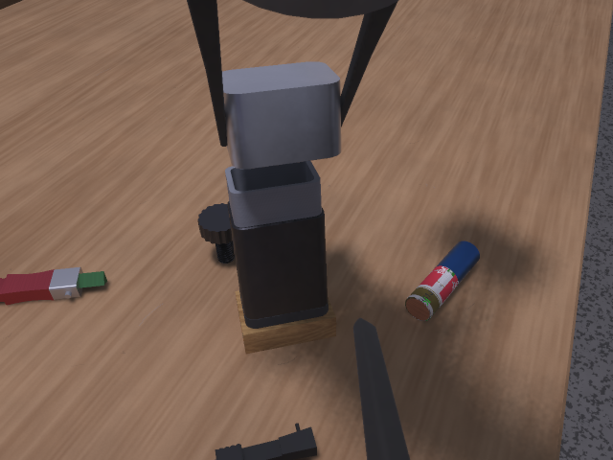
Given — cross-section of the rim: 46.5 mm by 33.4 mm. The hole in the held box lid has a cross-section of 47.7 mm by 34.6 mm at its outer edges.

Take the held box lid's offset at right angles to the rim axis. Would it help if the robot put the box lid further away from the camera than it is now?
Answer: Yes

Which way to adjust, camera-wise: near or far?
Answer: Far.

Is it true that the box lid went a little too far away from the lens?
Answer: No

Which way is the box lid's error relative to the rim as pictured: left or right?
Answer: Right

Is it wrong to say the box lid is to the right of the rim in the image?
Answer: No
